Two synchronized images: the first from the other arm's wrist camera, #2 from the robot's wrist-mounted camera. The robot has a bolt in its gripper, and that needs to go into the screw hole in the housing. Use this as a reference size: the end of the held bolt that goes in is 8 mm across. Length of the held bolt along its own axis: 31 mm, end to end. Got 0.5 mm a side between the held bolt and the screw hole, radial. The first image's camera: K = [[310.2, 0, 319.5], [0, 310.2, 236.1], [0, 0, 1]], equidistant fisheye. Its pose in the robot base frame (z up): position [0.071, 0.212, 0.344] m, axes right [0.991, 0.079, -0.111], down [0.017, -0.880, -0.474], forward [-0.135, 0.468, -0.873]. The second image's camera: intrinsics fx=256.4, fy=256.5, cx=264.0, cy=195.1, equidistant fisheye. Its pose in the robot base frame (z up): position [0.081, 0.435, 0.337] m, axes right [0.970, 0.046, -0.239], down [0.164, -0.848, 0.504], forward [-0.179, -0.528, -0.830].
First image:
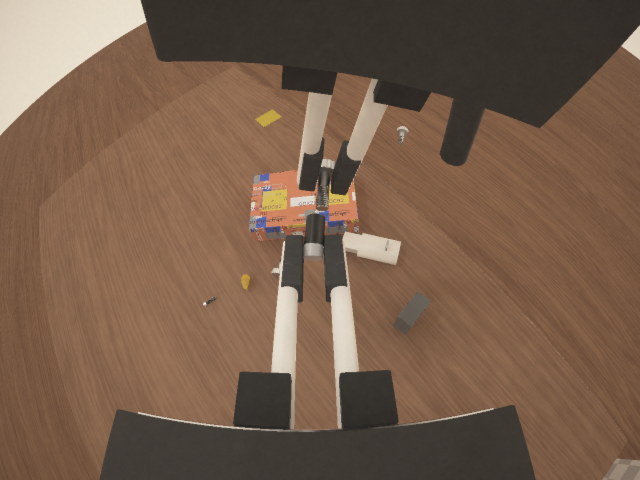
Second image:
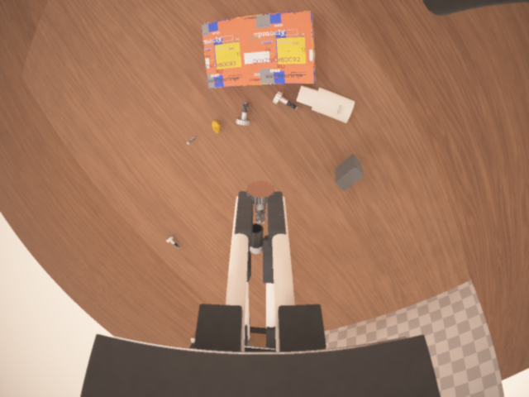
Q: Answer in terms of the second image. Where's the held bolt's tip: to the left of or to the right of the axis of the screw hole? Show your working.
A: Tip at (260, 220), screw hole at (256, 228)
Gap along the axis ≈ 6.9 mm
Pushed straight in, it lands at (260, 226)
Its miss has a component of 4.3 px right
Scale that way ≈ 1.28 px/mm
Offset = 4.3 / 1.28 = 3.4 mm
Answer: Right
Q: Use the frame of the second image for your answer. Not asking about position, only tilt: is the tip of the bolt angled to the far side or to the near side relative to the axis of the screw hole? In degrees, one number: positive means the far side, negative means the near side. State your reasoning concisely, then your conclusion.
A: Tip at (260, 220)
30 mm back along its center line: (260, 189)
If it were straight, that would be at (260, 189)
The difference has a component of 0.3 px to the far side
At about 0.92 px/mm, that's 0.3 / 0.92 = 0.3 mm
Its back end leans asin(0.3 / 30) = 1° that way, so its tip points to the near side
Answer: -1
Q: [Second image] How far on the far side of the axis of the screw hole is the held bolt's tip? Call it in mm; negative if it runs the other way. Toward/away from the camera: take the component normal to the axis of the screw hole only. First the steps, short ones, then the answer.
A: The second image: tip at (260, 220), screw hole at (256, 228)
The first image: tip at (321, 208), screw hole at (316, 217)
Let g be the gap along the axis, d the offset away from the second image's camera, and s the offset to the right in the second image
s ≈ 3.4 mm
In the second image it looks 6.0 mm out along the axis: 0.67 g + 0.74 d - 0.01 s = 6.0
In the first image it looks 5.5 mm out along the axis: 0.92 g - 0.39 d - 0.04 s = 5.5
Solving: g = 6.9 mm, d = 1.9 mm
Answer: 1.9
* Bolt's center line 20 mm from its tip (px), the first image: (323, 180)
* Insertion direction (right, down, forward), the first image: [-0.07, 0.94, -0.33]
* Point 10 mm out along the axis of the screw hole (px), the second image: (255, 219)
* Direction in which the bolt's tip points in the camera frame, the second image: [-0.01, 0.77, 0.64]
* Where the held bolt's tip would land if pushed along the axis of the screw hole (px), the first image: (321, 219)
